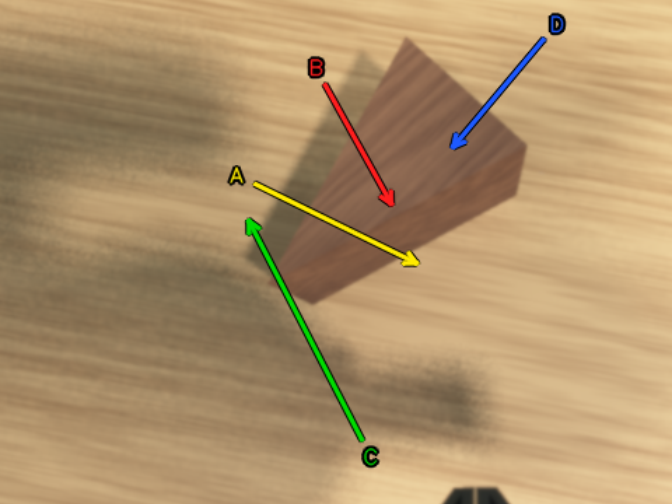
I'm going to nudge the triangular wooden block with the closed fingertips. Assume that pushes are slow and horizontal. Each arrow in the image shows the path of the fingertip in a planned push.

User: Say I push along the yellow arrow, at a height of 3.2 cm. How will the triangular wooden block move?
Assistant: It slides, and turns counterclockwise by about 55° (seen from above).
